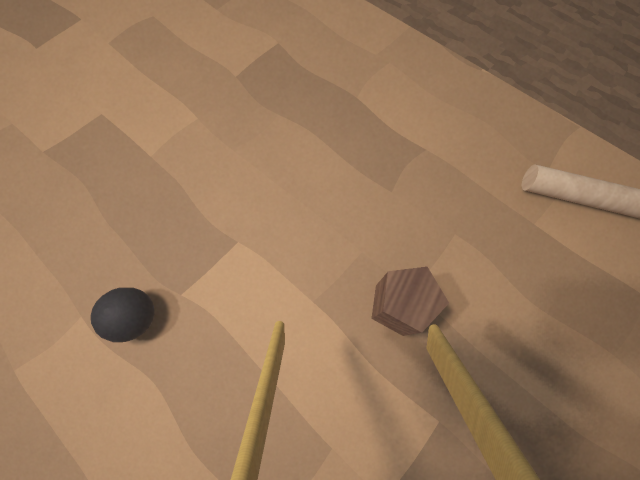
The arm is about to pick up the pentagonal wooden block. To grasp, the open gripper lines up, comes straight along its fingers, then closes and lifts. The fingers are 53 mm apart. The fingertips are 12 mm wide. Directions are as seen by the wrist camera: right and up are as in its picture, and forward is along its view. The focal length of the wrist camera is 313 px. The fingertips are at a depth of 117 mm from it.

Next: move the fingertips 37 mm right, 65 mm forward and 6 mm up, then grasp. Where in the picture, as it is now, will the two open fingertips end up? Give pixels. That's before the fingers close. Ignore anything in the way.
(361, 289) and (452, 291)

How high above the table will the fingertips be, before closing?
28 mm

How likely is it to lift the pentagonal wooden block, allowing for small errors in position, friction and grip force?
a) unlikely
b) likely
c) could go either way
b

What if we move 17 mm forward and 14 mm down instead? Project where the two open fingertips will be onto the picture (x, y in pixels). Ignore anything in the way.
(289, 354) and (413, 356)

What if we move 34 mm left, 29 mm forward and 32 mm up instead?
(218, 247) and (332, 249)

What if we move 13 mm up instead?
(285, 297) and (426, 301)

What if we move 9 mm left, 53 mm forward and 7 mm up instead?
(278, 292) and (376, 294)

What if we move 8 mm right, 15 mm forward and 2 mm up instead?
(307, 318) and (433, 321)

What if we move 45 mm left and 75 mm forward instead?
(224, 296) and (311, 298)

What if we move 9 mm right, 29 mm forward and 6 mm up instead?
(310, 302) and (424, 304)

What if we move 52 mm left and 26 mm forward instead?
(177, 316) and (292, 318)
